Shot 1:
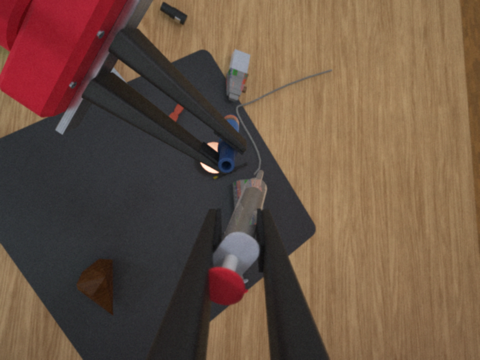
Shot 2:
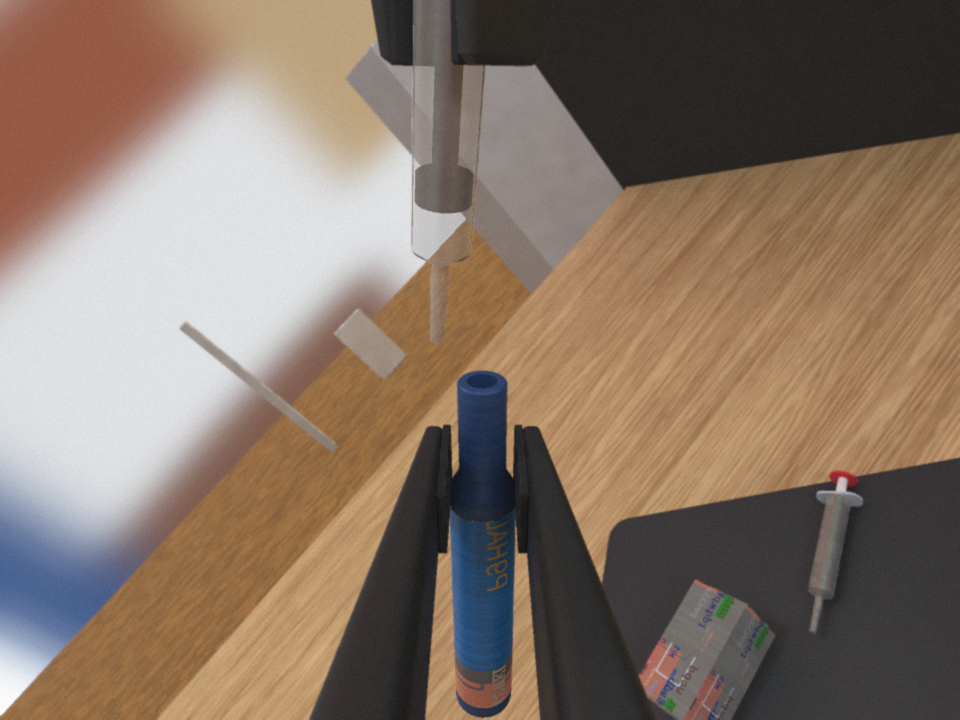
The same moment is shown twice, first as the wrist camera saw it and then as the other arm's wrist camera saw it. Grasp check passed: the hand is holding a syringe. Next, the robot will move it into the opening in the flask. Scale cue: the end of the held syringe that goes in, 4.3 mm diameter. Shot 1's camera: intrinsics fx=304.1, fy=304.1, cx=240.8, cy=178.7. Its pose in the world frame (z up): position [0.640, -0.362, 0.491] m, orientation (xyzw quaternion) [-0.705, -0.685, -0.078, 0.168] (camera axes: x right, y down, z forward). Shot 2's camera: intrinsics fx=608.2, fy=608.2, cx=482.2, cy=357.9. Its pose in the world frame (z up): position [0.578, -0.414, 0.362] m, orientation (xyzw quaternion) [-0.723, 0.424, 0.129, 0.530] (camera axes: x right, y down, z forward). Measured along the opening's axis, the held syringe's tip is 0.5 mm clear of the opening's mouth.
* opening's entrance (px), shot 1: [226, 165]
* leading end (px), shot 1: [260, 172]
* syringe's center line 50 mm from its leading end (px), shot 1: [247, 211]
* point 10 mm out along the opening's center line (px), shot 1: [225, 172]
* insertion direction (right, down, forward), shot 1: [0.00, -0.46, 0.89]
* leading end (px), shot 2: [437, 340]
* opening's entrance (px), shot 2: [482, 381]
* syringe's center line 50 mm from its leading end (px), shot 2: [446, 120]
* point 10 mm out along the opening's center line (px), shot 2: [481, 336]
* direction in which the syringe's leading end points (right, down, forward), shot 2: [-0.08, 0.81, 0.58]
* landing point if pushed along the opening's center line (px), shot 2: [437, 341]
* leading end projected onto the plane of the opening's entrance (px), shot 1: [260, 172]
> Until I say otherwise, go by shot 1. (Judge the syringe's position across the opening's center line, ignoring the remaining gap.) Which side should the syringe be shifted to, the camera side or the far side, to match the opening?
The camera side, 5.1 mm.
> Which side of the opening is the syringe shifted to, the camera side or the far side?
The far side, 5.1 mm.
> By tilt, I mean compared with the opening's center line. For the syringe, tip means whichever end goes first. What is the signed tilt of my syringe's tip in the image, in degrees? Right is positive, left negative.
11°
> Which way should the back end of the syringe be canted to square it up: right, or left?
It should be canted right.
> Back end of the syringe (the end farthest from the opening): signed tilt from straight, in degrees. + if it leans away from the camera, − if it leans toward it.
-3°
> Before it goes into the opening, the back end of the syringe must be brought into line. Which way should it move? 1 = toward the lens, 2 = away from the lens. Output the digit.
2
